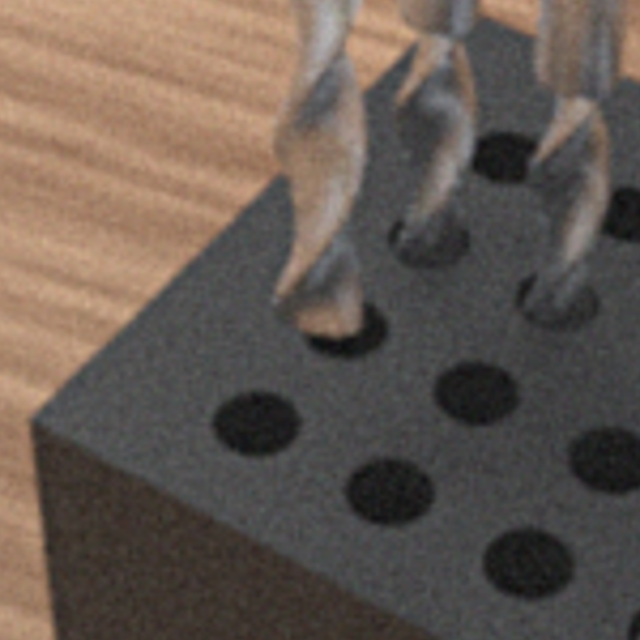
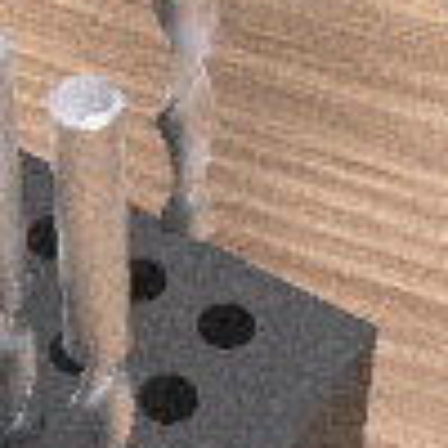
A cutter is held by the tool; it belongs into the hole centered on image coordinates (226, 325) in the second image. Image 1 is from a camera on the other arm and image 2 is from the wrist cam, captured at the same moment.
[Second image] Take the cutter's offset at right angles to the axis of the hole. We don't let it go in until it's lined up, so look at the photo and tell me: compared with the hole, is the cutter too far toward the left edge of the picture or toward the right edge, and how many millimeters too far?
Toward the left edge, 4.7 mm
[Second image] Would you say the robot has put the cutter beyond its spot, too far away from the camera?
Yes
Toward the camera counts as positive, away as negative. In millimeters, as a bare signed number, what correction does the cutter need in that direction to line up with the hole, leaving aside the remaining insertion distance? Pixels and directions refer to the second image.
2.4
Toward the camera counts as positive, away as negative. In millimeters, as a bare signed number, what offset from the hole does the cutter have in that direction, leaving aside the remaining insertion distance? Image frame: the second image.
-2.4
